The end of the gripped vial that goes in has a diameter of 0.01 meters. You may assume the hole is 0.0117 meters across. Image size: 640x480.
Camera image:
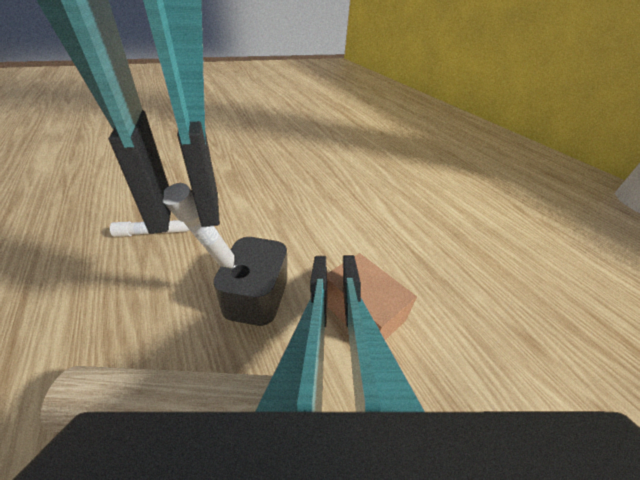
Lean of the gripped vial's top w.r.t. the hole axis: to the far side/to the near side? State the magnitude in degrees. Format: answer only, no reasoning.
Near side, 12 degrees
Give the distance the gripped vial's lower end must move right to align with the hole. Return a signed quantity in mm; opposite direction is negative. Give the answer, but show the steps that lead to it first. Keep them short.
Lower end at (231,266), hole at (240,271)
Gap along the axis ≈ 8.3 mm
Pushed straight in, it lands at (233,275)
Its miss has a component of 7.7 px left
Scale that way ≈ 1.66 px/mm
Offset = 7.7 / 1.66 = 4.6 mm
So: +4.6
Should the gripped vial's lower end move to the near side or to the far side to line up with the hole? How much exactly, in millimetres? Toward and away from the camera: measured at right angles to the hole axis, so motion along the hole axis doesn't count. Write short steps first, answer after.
Lower end at (231,266), hole at (240,271)
Gap along the axis ≈ 8.3 mm
Pushed straight in, it lands at (233,275)
Its miss has a component of 2.6 px to the near side
Scale that way ≈ 1.17 px/mm
Offset = 2.6 / 1.17 = 2.2 mm
So: Far side, 2.2 mm
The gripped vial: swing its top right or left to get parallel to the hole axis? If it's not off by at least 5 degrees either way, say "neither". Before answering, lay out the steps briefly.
Lower end at (231,266)
50 mm back along its center line: (193,216)
If it were straight, that would be at (217,196)
The difference has a component of 26.6 px left
At about 2.23 px/mm, that's 26.6 / 2.23 = 11.9 mm
Its top leans asin(11.9 / 50) = 14° that way, so its lower end points right
So: Right
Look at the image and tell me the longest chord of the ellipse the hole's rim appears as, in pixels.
19 px
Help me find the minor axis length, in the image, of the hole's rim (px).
13 px
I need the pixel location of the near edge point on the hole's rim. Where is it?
(241,278)
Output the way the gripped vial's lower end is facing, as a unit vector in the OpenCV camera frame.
[0.10, 0.53, 0.84]
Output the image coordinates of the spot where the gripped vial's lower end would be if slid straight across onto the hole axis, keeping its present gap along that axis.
(238,262)
